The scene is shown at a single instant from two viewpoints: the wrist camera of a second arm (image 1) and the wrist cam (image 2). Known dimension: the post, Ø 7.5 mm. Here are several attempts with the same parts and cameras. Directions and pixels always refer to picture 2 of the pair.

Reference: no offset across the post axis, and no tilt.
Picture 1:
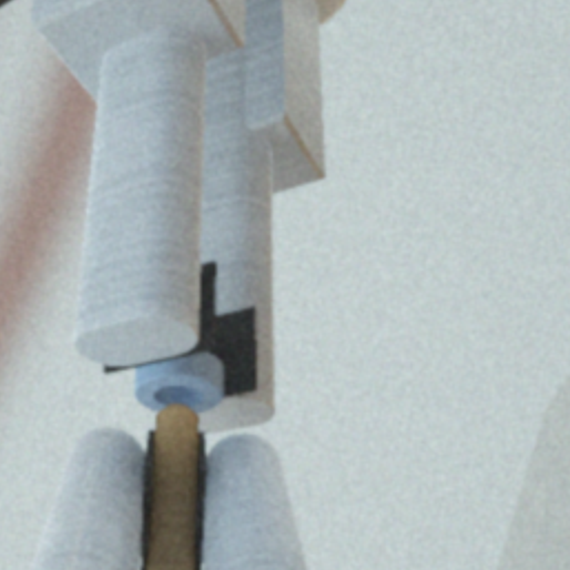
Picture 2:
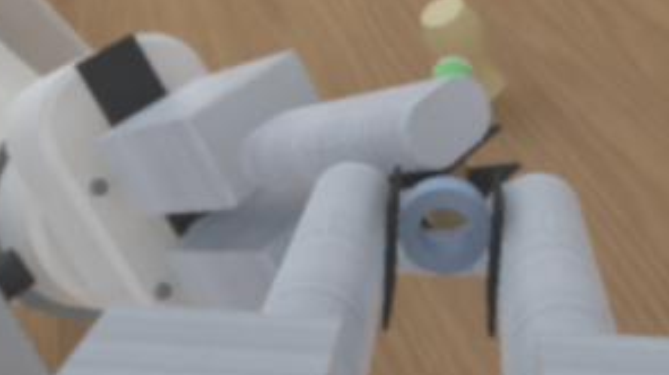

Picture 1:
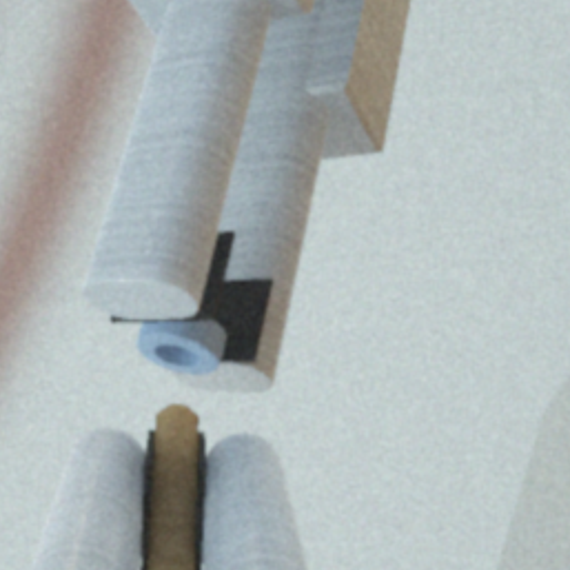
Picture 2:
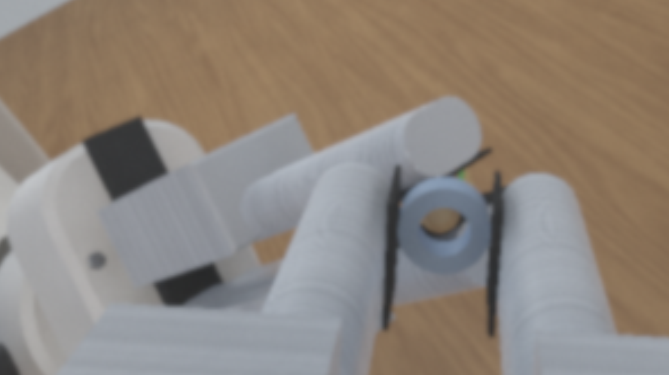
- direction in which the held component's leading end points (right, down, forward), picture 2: [0.00, -0.27, 0.96]

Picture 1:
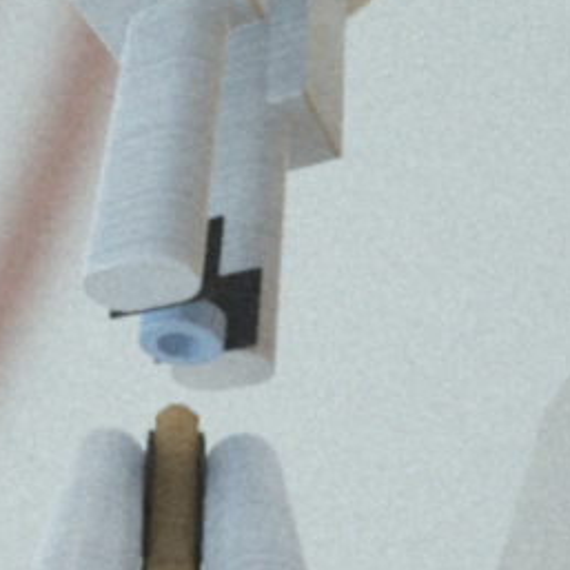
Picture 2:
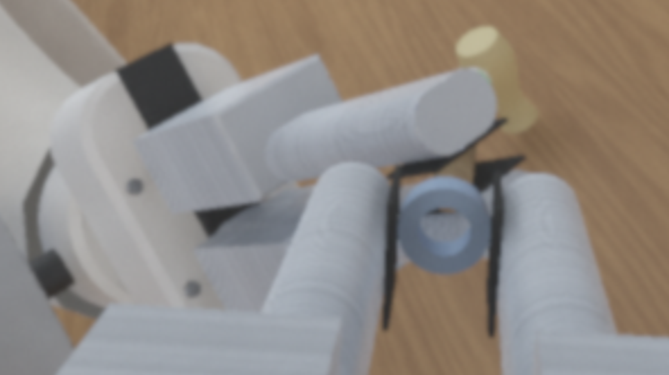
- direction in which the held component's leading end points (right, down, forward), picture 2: [0.03, -0.26, 0.96]

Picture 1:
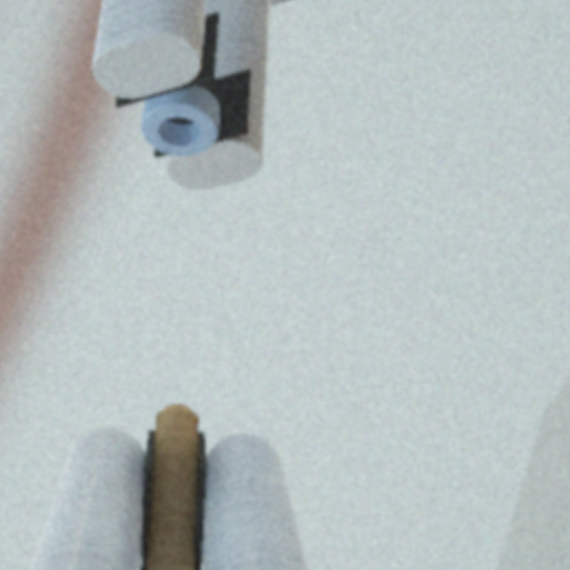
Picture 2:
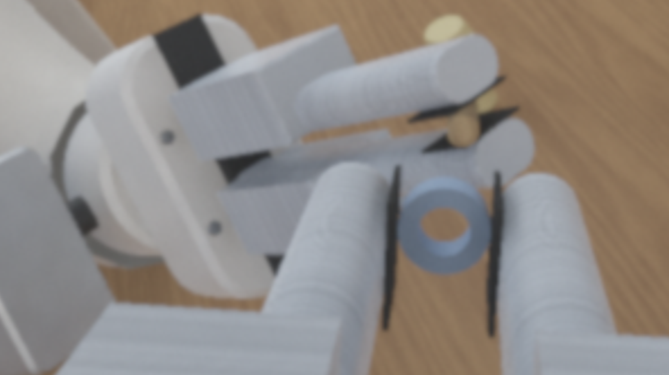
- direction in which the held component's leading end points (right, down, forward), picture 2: [0.03, -0.26, 0.96]

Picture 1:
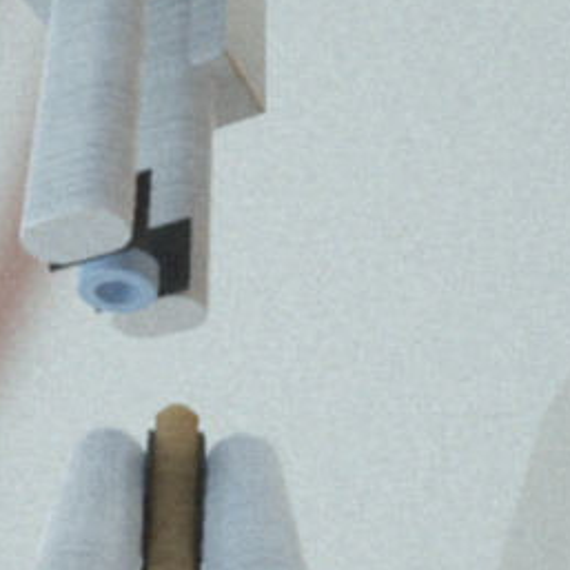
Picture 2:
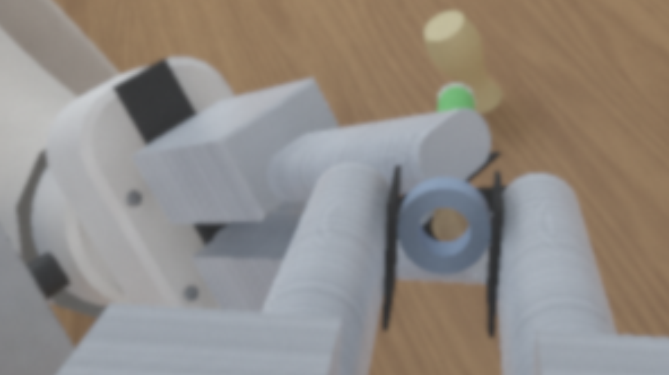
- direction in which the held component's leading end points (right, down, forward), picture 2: [0.03, -0.26, 0.96]
